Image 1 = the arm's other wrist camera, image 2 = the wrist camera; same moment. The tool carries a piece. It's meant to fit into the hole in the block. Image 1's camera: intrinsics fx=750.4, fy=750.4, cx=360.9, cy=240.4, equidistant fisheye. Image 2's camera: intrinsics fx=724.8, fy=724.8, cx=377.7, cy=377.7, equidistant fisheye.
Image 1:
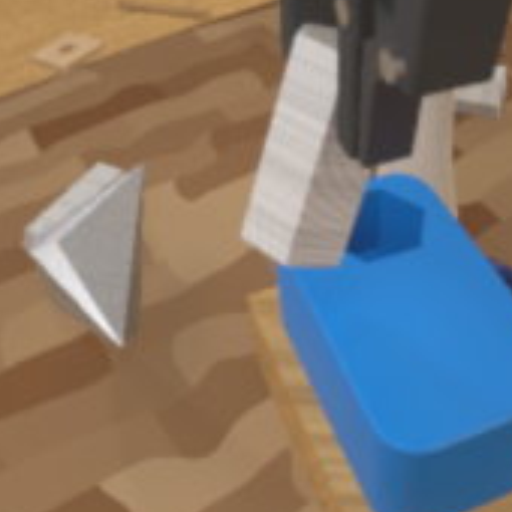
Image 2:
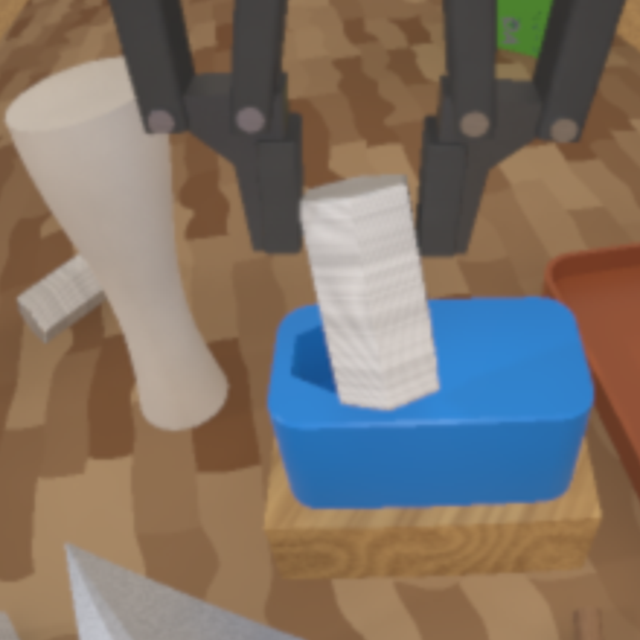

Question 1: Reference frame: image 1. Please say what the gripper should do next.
Swing the piece's top 18 deg left and 15 deg towards the camera, pivoting on its lower end. Move the piece 17.6 mm right and 20.3 mm away from the camera. Then push it straight in.

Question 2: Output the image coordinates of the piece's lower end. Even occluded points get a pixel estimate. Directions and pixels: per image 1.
(293, 241)

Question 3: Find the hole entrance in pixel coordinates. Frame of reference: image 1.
(373, 223)

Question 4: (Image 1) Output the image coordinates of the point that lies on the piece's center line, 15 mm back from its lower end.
(312, 175)

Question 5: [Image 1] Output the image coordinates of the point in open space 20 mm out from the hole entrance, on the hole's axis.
(374, 154)

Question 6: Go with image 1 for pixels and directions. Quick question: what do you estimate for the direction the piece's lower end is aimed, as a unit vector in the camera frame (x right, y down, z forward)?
[-0.29, 0.85, 0.44]

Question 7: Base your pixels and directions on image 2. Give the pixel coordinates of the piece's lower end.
(390, 385)

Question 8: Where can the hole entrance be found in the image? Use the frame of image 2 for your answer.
(339, 353)

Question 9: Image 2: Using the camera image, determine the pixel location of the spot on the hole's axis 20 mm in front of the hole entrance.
(331, 291)

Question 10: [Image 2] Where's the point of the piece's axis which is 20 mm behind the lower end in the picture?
(373, 295)

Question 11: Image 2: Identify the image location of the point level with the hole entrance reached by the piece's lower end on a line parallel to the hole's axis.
(393, 427)

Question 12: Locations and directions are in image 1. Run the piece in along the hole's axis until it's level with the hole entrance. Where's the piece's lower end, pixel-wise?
(297, 289)

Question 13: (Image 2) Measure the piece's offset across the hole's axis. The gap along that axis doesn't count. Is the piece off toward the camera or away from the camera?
toward the camera

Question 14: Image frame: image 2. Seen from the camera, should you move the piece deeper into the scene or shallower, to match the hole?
Deeper

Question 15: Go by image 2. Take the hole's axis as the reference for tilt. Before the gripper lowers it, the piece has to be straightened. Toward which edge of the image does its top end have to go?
Right

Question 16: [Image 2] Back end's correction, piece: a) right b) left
a
